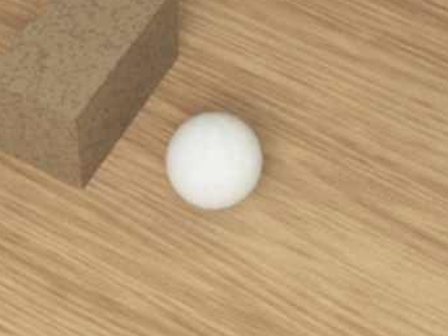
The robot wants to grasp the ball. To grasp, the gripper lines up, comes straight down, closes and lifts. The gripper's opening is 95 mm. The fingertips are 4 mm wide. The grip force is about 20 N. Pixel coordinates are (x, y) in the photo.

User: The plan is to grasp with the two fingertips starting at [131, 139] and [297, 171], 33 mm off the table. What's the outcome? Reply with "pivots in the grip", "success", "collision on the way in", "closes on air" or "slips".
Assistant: success
